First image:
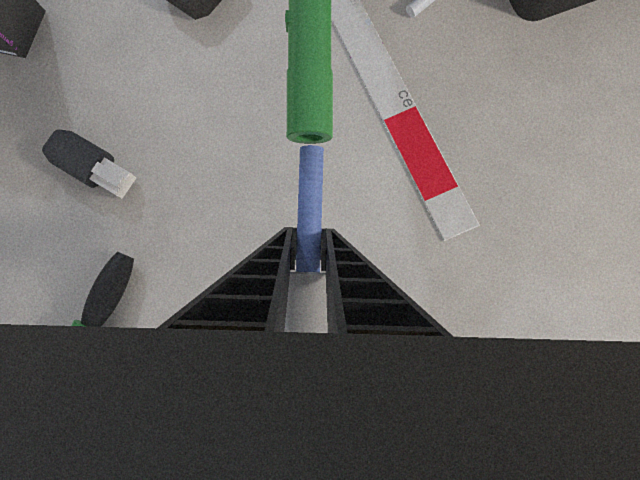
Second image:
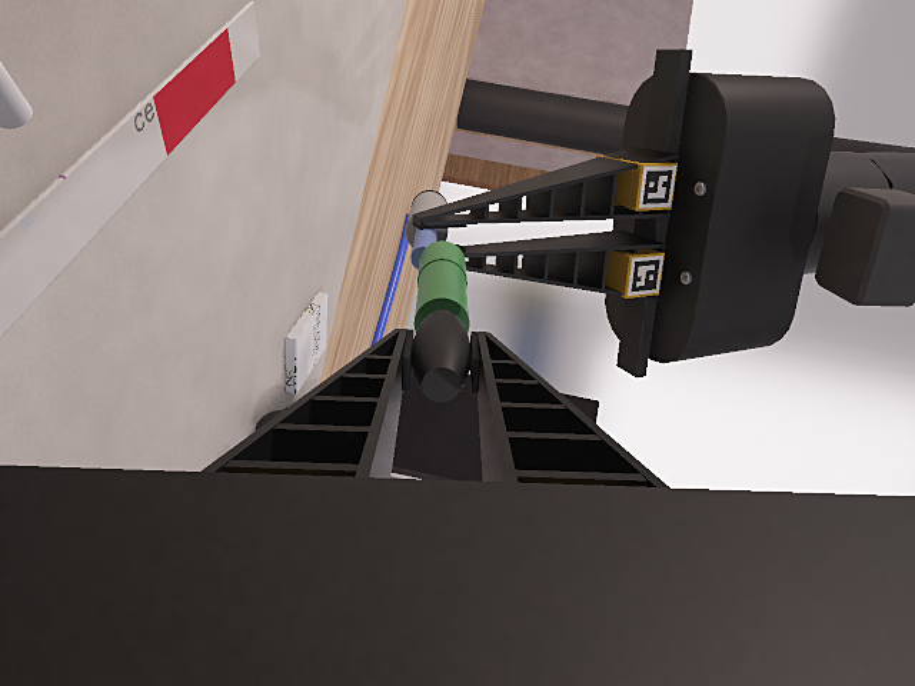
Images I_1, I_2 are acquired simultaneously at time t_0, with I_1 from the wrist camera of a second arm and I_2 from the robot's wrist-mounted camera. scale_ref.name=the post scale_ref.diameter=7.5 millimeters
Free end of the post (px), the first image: (311, 148)
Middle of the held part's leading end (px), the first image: (309, 138)
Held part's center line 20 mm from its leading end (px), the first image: (309, 73)
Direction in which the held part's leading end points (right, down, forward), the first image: [0.00, 1.00, -0.06]
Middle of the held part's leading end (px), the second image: (442, 263)
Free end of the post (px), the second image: (422, 258)
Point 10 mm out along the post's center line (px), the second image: (421, 267)
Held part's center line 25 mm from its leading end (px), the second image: (442, 288)
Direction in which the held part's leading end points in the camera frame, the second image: [-0.01, -0.39, 0.92]
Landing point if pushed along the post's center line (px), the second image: (442, 261)
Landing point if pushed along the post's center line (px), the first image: (309, 143)
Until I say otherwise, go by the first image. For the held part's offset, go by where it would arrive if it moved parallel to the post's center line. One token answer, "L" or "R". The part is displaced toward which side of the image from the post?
L
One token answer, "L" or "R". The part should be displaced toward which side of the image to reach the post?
R
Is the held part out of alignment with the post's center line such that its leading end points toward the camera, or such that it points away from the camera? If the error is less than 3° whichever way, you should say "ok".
ok
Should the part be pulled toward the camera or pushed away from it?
pushed
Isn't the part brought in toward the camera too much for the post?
Yes
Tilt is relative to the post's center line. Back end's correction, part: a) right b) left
a
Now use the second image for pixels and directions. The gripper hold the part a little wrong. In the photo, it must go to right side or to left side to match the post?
Left side
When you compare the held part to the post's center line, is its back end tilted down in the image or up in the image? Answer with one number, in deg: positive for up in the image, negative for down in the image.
-1.7
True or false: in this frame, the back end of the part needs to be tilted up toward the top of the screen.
True
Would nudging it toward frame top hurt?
No
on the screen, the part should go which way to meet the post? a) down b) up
b
